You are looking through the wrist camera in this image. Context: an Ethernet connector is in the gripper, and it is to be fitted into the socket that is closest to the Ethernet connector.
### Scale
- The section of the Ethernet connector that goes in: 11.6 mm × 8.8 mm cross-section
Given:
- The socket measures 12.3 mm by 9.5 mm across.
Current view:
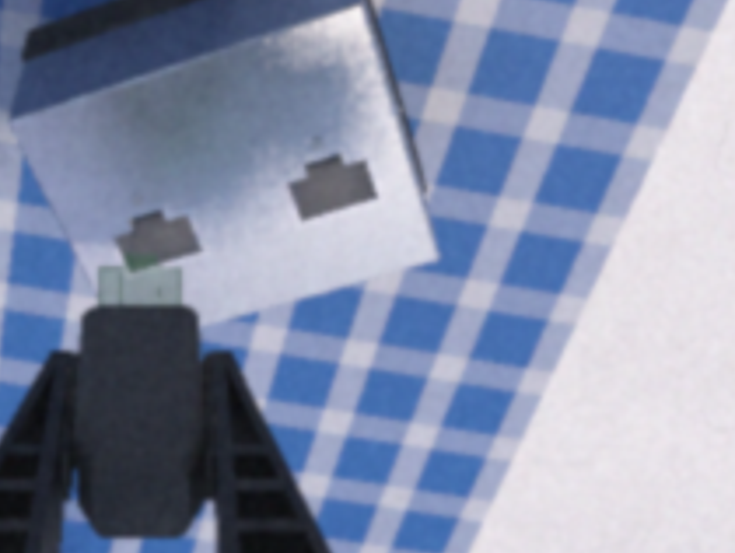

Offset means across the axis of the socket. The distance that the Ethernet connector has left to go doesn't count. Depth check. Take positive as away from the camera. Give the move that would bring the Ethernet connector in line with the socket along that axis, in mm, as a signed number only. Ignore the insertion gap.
+4

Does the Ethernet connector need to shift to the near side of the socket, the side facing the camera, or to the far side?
far

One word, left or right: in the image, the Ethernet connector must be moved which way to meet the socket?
right

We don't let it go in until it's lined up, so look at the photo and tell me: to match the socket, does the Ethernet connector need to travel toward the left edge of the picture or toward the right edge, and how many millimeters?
Toward the right edge, 2 mm

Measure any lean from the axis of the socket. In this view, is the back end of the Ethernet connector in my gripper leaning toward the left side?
No

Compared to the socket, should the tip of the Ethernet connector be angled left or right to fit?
Right.

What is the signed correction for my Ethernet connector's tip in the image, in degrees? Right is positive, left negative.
3°

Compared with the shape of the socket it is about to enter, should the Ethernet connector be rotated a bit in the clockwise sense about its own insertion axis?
No

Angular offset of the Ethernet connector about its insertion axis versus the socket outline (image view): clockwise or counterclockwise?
clockwise
